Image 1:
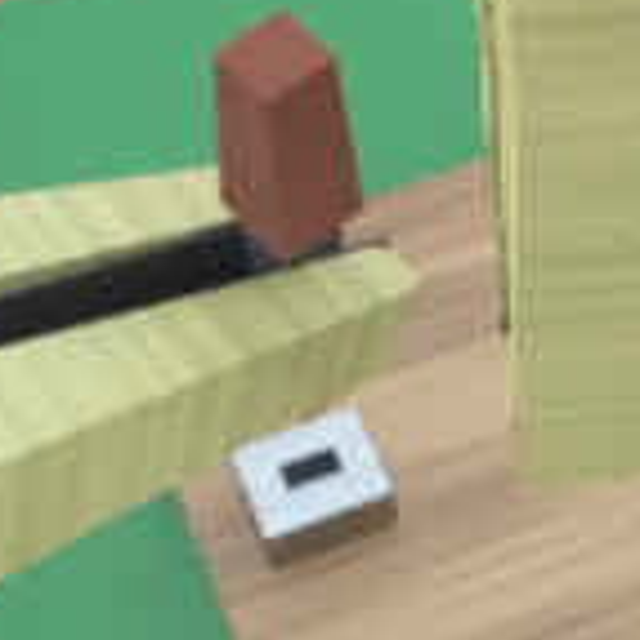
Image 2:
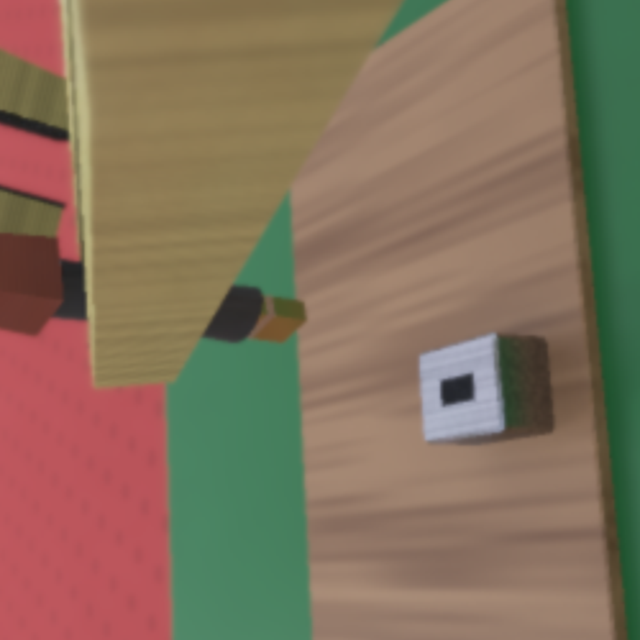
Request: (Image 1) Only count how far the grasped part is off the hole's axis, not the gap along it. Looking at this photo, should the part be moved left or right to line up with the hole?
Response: It should be moved left.
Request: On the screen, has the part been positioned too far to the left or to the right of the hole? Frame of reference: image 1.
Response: It has been positioned too far to the right.
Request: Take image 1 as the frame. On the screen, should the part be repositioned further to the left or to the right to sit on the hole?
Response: It should be repositioned further to the left.
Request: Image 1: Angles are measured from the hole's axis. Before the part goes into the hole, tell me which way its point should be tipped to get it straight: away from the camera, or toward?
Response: Toward
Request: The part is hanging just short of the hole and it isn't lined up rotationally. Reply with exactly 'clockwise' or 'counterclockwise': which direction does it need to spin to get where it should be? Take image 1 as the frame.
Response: clockwise
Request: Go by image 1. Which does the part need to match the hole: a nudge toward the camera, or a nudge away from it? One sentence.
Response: It needs a nudge away from the camera.
